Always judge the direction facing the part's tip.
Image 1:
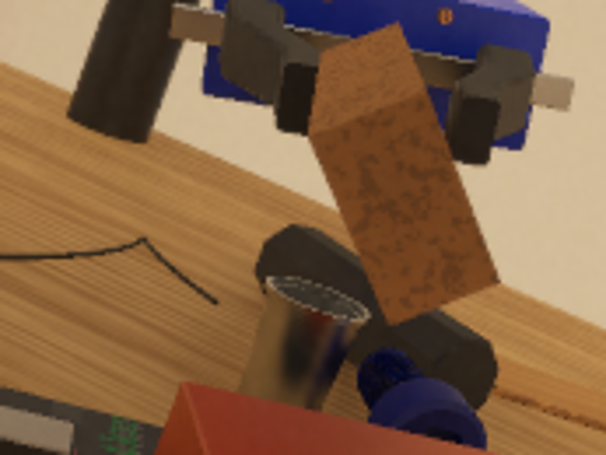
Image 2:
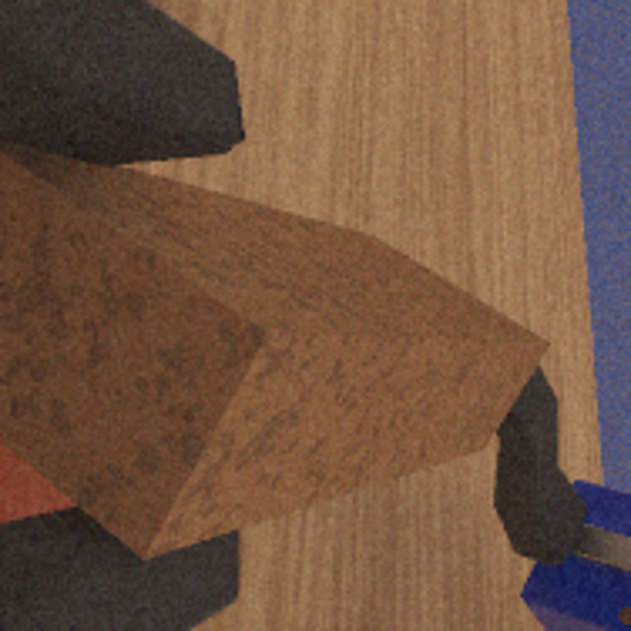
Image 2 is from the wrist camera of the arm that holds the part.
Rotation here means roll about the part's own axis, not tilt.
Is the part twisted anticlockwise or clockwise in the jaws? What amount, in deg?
32 degrees anticlockwise
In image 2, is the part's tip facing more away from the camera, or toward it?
away
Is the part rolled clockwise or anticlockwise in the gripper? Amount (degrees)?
32 degrees anticlockwise
